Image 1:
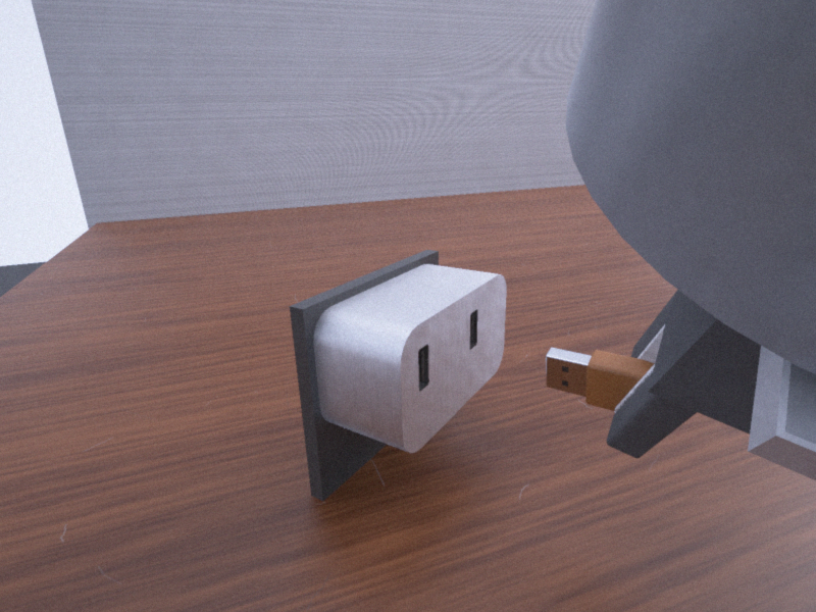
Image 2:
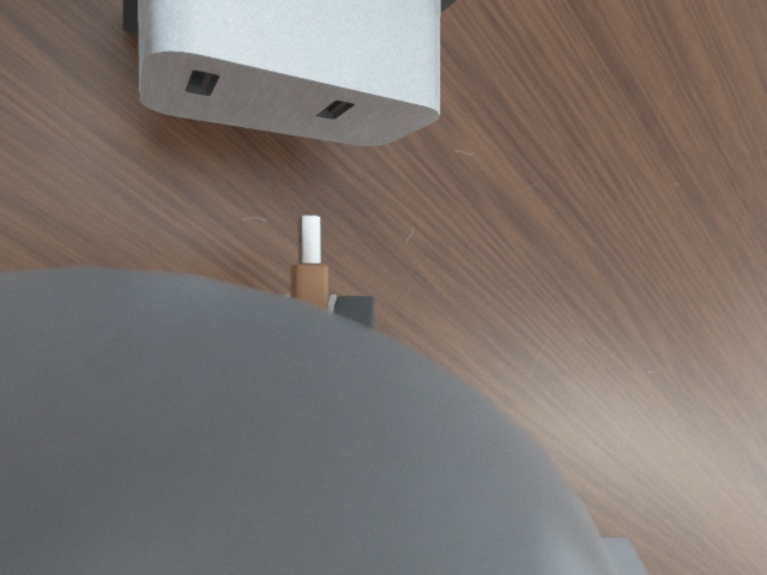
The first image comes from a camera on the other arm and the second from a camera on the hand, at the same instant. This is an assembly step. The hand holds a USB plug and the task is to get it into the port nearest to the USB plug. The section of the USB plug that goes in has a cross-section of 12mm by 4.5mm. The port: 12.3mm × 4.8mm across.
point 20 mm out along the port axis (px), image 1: [532, 341]

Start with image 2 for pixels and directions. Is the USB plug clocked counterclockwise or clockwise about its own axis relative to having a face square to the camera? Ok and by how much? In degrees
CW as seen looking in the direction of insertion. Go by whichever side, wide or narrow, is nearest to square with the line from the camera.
7.1° clockwise
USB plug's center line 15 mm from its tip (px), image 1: [601, 379]

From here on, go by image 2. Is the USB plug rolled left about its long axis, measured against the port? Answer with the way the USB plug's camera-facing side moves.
yes
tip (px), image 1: [548, 367]
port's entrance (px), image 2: [335, 110]
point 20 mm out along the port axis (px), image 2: [335, 189]
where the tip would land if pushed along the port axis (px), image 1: [465, 347]
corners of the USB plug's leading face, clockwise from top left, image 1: [550, 346], [550, 378], [546, 387], [545, 355]

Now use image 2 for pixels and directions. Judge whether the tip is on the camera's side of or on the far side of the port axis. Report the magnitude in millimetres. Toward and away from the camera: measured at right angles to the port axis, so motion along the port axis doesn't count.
1.9 mm to the far side

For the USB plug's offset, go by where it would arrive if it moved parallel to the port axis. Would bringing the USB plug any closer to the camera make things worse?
No
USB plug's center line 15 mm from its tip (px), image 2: [308, 276]

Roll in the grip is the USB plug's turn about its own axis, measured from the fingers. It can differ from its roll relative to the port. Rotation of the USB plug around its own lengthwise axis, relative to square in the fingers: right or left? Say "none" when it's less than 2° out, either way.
right
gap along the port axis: 27.2 mm
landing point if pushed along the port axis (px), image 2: [307, 111]
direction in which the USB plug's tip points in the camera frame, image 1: [-0.84, -0.17, 0.52]
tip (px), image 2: [308, 218]
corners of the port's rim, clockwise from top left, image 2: [317, 115], [336, 100], [354, 104], [333, 119]
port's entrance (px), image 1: [473, 329]
